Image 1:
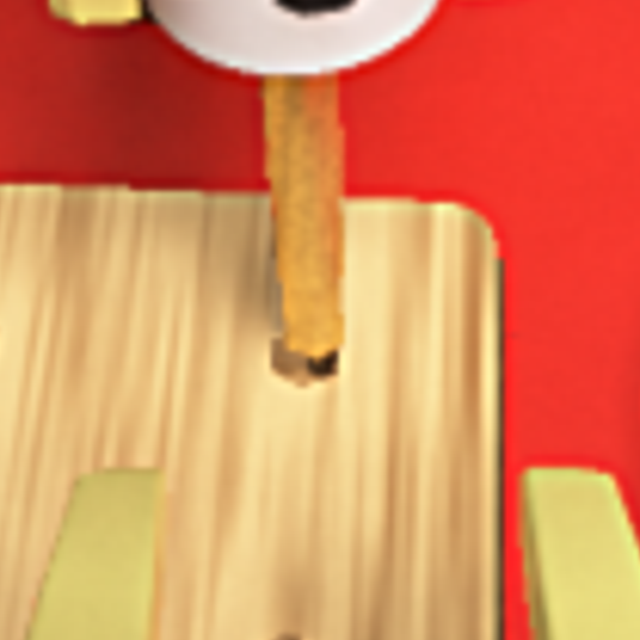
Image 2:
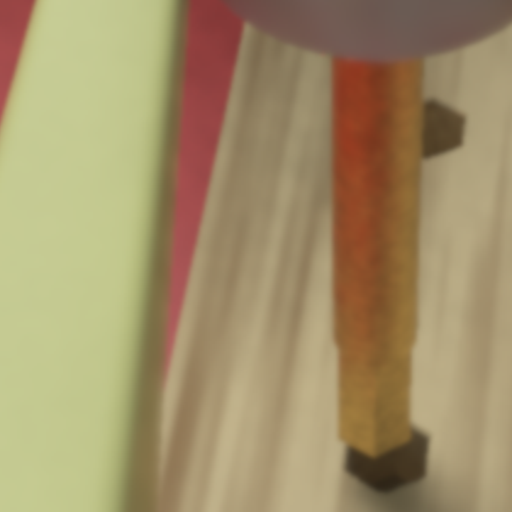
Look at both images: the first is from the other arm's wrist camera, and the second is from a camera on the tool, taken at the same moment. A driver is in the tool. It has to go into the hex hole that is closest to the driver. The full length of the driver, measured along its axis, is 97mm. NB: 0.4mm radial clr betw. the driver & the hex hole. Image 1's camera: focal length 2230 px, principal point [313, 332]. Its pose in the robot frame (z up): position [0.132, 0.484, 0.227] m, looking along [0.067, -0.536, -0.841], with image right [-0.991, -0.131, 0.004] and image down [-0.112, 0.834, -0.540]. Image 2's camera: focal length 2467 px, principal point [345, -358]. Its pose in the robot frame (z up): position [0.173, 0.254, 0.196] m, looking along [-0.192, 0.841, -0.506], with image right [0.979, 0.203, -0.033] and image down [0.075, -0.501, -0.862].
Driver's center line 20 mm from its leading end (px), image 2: [375, 233]
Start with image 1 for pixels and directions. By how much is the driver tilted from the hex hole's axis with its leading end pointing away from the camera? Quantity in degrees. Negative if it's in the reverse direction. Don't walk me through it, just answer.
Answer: 1.1
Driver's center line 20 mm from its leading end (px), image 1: [306, 193]
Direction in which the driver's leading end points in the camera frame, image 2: [0.00, 0.83, 0.56]
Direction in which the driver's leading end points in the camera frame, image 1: [0.03, 0.59, 0.81]
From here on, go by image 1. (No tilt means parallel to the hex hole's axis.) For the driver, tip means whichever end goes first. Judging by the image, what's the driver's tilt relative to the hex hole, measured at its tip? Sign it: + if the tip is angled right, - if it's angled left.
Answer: 2.4°
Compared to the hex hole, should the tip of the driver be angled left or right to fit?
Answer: Left.
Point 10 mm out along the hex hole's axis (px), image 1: [305, 287]
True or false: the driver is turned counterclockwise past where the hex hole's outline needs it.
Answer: True
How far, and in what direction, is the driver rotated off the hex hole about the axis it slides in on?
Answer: 6.9 degrees counterclockwise
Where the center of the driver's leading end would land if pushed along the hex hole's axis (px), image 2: [375, 452]
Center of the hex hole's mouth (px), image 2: [387, 452]
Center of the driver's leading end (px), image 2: [373, 425]
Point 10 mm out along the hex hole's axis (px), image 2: [382, 363]
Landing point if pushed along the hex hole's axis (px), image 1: [314, 354]
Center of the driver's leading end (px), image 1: [314, 334]
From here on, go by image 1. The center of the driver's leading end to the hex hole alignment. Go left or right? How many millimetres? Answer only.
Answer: 1 mm left
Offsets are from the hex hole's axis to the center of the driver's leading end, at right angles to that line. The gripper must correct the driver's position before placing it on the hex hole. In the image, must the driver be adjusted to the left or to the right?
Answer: To the left
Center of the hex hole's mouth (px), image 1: [304, 355]
